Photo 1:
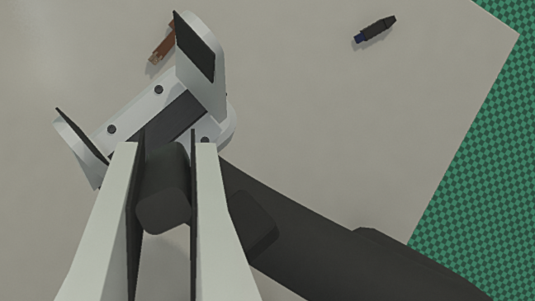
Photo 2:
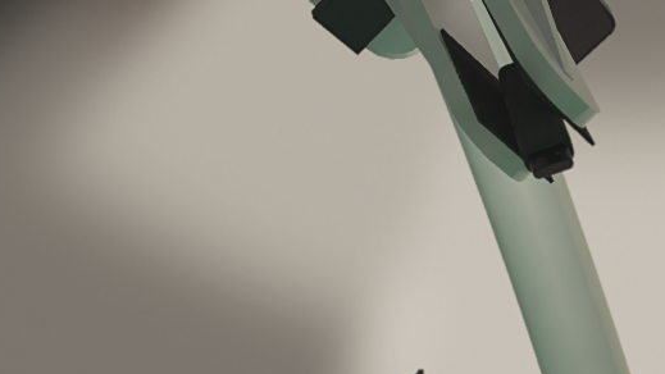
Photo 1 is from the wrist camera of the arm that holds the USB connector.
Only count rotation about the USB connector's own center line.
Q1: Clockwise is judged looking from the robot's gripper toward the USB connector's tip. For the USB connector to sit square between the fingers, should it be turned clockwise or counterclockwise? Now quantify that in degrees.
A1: Clockwise, 26 degrees

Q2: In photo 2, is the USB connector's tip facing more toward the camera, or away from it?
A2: Toward

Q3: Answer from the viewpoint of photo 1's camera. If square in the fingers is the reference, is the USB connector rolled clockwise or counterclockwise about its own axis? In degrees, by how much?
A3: Counterclockwise, 26 degrees

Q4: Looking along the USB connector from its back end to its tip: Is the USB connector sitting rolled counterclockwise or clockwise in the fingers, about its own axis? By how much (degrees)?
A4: Counterclockwise, 26 degrees

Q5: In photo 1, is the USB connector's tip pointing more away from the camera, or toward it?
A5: Away
